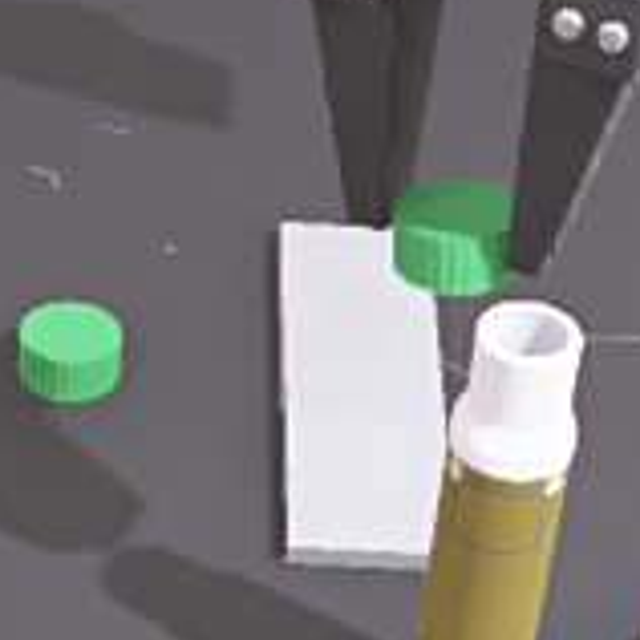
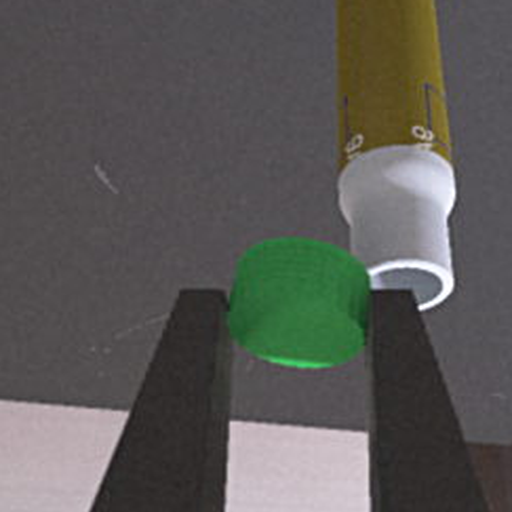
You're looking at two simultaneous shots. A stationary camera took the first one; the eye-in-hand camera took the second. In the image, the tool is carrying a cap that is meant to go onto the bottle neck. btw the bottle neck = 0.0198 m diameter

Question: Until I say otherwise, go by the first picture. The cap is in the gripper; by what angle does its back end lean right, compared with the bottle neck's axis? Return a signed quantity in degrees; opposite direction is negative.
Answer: -7
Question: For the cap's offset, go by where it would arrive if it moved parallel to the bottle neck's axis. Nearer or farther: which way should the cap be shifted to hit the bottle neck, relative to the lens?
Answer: Nearer
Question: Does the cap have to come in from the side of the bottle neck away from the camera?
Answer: Yes
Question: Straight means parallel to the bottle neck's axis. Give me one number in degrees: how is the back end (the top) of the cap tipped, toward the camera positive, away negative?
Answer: -5°
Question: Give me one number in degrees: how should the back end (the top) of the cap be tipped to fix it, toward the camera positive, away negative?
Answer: +5°
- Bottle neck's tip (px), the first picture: (529, 333)
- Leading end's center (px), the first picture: (456, 262)
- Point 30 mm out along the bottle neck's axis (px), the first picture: (553, 199)
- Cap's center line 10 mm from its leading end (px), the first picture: (457, 216)
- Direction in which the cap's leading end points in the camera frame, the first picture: [0.02, 0.78, 0.62]
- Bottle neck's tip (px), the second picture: (402, 289)
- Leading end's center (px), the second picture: (304, 278)
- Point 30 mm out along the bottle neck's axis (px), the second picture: (411, 436)
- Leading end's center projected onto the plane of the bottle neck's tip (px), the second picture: (304, 262)
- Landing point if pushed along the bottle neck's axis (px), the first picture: (453, 278)
